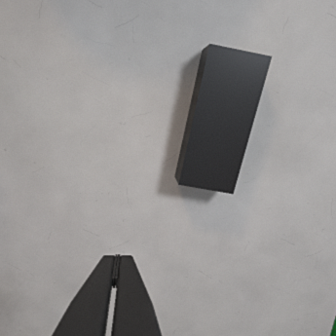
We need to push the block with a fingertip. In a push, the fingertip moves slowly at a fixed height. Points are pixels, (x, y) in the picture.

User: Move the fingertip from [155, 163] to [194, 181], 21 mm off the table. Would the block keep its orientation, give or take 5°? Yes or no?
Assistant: No
